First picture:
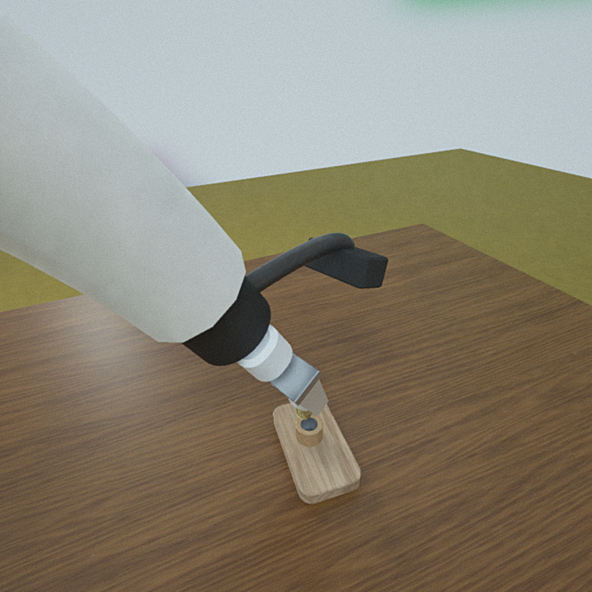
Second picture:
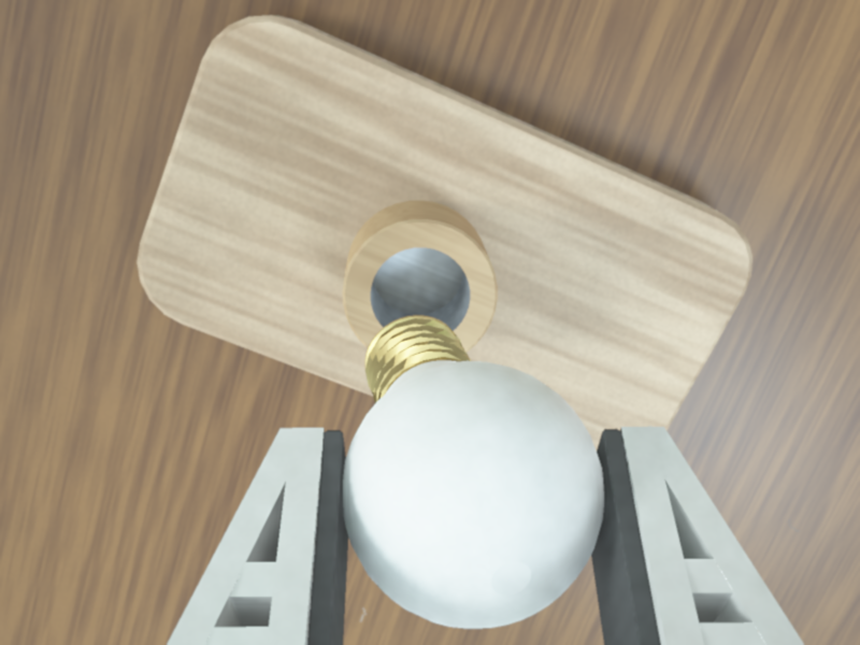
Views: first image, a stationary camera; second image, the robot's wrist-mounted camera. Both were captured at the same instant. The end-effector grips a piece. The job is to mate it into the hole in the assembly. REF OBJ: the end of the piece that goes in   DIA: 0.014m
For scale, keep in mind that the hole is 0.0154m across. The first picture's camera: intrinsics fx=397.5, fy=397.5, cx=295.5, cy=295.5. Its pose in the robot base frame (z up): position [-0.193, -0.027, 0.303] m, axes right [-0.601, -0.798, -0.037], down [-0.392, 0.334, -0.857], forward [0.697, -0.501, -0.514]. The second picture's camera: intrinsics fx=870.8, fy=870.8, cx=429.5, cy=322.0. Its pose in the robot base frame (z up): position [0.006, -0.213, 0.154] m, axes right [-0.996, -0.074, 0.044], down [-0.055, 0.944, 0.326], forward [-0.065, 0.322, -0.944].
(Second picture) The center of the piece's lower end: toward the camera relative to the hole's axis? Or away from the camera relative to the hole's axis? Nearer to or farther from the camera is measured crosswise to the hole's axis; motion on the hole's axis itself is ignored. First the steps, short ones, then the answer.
The second picture: leading end at (412, 358), hole at (420, 296)
The first picture: leading end at (304, 412), hole at (309, 424)
Let g be the gap along the axis, d the offset away from the second picture's camera, and s the offset to the right in the second picture
s ≈ -1.9 mm
In the second picture it looks 8.4 mm out along the axis: 0.3 g + 0.95 d + 0.02 s = 8.4
In the first picture it looks 9.4 mm out along the axis: 0.66 g - 0.54 d - 0.52 s = 9.4
Solving: g = 15.9 mm, d = 3.9 mm
Answer: Away

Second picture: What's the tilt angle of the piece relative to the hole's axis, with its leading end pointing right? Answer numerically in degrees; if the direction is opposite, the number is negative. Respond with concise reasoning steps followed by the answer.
Leading end at (412, 358)
30 mm back along its center line: (470, 487)
If it were straight, that would be at (420, 463)
The difference has a component of 48.2 px right
At about 9.45 px/mm, that's 48.2 / 9.45 = 5.1 mm
Its tail end leans asin(5.1 / 30) = 10° that way, so its leading end points left
Answer: -10

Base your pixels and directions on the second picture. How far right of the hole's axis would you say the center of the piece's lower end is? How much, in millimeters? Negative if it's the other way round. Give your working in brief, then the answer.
Leading end at (412, 358), hole at (420, 296)
Gap along the axis ≈ 16.0 mm
Pushed straight in, it lands at (410, 321)
Its miss has a component of 12.4 px left
Scale that way ≈ 6.5 px/mm
Offset = 12.4 / 6.5 = 1.9 mm
Answer: -1.9

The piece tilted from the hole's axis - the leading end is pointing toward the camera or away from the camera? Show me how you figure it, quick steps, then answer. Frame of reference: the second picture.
Leading end at (412, 358)
30 mm back along its center line: (470, 487)
If it were straight, that would be at (420, 463)
The difference has a component of 31.7 px away from the camera
At about 8.38 px/mm, that's 31.7 / 8.38 = 3.8 mm
Its tail end leans asin(3.8 / 30) = 7° that way, so its leading end points toward the camera
Answer: Toward
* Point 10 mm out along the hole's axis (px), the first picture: (308, 416)
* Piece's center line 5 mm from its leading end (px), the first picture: (304, 409)
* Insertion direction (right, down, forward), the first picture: [0.04, 0.86, 0.51]
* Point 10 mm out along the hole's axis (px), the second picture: (422, 317)
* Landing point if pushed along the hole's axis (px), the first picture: (304, 425)

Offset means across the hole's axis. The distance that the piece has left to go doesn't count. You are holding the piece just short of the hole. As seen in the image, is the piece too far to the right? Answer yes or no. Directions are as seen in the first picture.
No

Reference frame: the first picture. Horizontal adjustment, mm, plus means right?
4.0 mm
